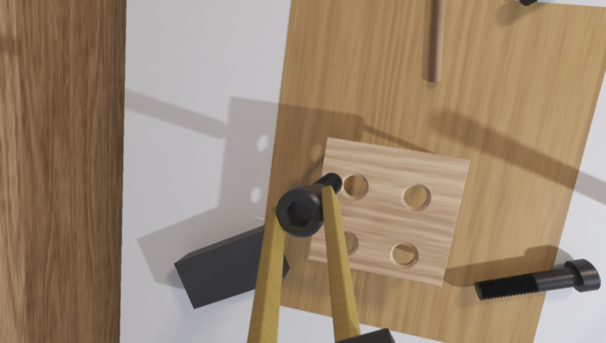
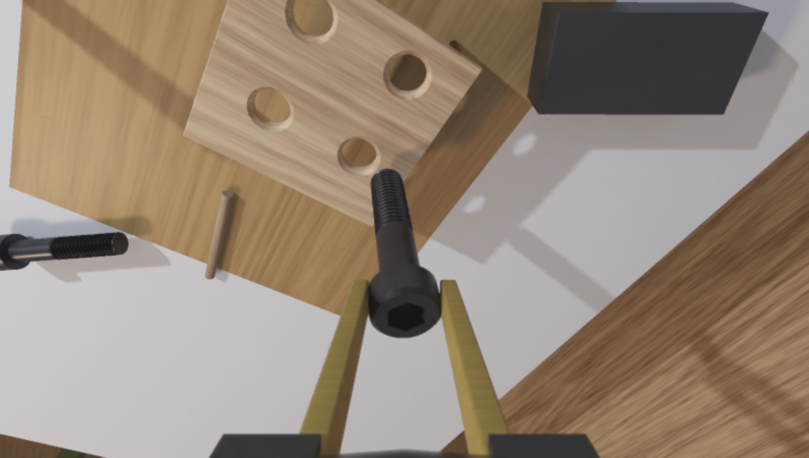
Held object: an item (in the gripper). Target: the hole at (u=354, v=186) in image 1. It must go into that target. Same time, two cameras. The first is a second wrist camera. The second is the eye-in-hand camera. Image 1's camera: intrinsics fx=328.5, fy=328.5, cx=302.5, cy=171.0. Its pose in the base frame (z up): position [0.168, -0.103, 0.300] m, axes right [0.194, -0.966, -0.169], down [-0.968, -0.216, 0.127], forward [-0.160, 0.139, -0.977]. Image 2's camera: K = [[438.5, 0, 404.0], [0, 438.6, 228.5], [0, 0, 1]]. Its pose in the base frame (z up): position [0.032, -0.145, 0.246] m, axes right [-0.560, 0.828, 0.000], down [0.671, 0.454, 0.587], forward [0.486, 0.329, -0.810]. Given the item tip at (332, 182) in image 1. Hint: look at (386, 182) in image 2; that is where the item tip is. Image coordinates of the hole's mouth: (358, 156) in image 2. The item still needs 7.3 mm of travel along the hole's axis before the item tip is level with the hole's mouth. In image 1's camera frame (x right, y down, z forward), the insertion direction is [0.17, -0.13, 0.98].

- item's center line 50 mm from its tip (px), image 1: (316, 197)
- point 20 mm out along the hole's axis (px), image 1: (354, 191)
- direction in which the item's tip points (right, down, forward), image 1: [0.27, -0.15, 0.95]
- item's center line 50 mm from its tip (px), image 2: (396, 246)
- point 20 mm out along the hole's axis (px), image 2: (355, 177)
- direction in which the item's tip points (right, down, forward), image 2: [-0.11, -0.60, 0.79]
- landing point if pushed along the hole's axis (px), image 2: (387, 174)
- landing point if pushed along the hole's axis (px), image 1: (333, 181)

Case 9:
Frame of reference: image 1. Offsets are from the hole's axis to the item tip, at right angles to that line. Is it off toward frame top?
Yes

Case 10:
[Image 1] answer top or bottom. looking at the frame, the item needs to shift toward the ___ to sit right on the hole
bottom

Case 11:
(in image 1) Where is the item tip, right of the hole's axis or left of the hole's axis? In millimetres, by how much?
left, 16.3 mm

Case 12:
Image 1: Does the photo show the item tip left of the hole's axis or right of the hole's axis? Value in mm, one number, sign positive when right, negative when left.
-16.3

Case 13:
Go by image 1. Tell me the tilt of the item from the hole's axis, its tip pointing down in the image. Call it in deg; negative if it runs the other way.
-1.4

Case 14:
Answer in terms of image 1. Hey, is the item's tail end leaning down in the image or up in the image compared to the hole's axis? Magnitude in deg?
down, 1.4°

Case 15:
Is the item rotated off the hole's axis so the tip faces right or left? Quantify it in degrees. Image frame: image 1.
right, 6.2°

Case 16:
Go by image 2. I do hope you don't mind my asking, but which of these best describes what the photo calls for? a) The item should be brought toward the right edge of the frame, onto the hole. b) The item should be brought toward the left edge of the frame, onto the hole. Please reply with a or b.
b

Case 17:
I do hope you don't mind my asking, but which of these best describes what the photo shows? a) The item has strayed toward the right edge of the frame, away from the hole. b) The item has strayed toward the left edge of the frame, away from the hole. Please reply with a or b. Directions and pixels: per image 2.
a
